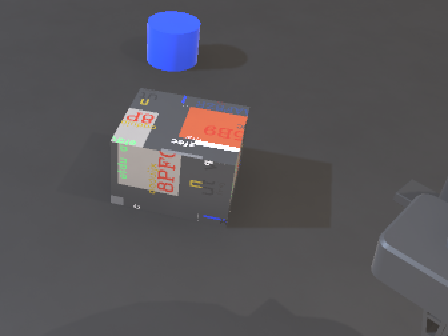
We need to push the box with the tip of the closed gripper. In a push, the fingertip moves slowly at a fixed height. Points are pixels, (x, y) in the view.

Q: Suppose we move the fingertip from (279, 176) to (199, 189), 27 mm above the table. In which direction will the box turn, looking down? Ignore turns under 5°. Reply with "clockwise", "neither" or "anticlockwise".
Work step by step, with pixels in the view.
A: In the view, it goes mostly left.
The center of mass is at (181, 154).
The push's line passes below the center of mass.
Pushing left, below the center of mass, turns it clockwise.
Answer: clockwise
